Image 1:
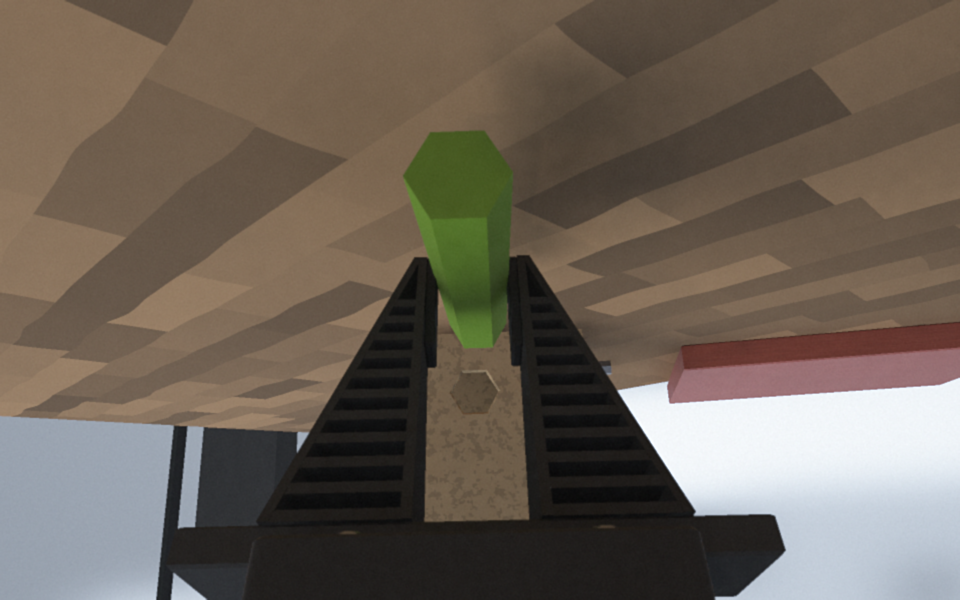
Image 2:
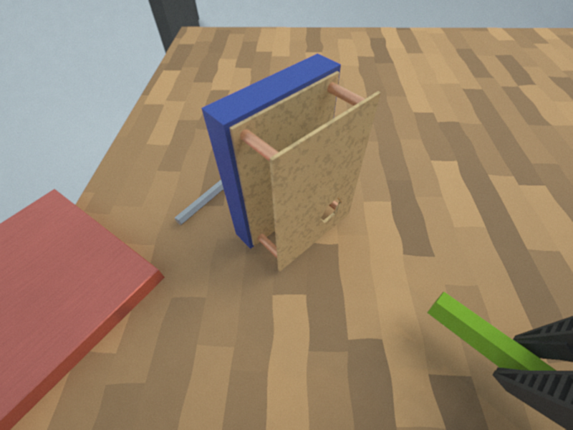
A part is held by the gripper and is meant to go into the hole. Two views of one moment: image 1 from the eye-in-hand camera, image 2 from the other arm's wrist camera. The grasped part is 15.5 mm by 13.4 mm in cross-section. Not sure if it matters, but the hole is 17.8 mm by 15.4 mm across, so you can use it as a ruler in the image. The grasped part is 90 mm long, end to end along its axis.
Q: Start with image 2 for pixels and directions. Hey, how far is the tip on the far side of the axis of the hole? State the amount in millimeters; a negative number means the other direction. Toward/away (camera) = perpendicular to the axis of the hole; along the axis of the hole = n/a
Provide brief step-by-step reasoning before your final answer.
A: Tip at (435, 302), hole at (331, 210)
Gap along the axis ≈ 72.5 mm
Pushed straight in, it lands at (329, 217)
Its miss has a component of 2.7 px away from the camera
Scale that way ≈ 0.57 px/mm
Offset = 2.7 / 0.57 = 4.7 mm
=> +4.7
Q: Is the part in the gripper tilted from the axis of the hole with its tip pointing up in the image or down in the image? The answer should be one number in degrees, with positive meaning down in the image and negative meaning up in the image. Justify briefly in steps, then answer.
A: Tip at (435, 302)
30 mm back along its center line: (496, 346)
If it were straight, that would be at (494, 349)
The difference has a component of 3.2 px up in the image
At about 2.19 px/mm, that's 3.2 / 2.19 = 1.5 mm
Its back end leans asin(1.5 / 30) = 3° that way, so its tip points down in the image
=> +3
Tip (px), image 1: (478, 323)
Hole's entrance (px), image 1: (474, 391)
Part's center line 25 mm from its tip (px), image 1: (474, 299)
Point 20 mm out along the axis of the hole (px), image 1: (474, 382)
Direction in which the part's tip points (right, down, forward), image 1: [0.03, 0.27, 0.96]
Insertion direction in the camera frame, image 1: [0.00, 0.30, 0.95]
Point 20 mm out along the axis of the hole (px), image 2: (357, 230)
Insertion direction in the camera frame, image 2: [-0.68, -0.58, 0.45]
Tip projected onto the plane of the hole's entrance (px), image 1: (477, 375)
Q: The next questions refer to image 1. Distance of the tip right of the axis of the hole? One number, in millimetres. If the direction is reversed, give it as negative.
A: +1.0
